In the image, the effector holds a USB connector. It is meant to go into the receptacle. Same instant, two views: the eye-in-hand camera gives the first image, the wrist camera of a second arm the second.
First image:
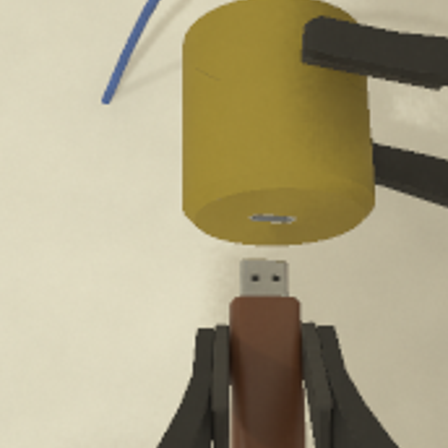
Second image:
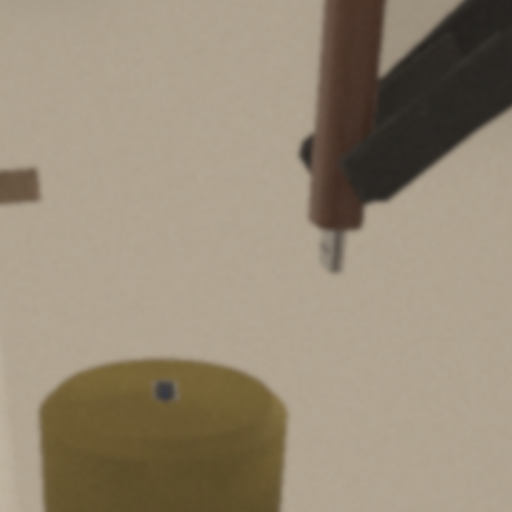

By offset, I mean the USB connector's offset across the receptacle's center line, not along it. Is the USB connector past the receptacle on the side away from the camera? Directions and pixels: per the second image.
Yes

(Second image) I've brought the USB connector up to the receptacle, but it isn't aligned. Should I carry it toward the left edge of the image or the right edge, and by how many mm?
The left edge, 25.6 mm

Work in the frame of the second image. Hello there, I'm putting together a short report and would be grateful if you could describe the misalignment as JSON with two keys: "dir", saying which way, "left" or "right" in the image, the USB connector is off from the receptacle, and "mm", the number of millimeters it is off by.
{"dir": "right", "mm": 25.6}

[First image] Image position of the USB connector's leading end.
(263, 261)

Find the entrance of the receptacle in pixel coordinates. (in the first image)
(272, 218)

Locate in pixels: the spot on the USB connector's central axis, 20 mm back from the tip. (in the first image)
(266, 377)

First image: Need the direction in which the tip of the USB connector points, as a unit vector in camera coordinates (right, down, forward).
[-0.02, -0.95, 0.31]

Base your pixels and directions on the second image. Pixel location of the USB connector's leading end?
(330, 268)

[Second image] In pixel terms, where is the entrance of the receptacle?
(165, 390)

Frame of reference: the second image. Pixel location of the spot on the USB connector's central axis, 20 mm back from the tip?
(342, 139)

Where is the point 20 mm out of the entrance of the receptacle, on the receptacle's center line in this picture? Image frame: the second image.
(166, 268)

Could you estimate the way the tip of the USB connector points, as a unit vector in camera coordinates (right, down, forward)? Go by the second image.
[0.00, 0.91, 0.40]

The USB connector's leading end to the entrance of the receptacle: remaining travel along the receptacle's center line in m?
0.0180 m

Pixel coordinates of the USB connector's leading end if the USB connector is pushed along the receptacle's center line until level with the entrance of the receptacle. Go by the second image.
(321, 372)

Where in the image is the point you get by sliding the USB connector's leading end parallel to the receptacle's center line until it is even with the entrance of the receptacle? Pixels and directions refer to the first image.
(260, 164)

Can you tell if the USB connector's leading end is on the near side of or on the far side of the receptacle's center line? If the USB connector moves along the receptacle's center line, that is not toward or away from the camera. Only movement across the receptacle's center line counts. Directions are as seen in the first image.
near side
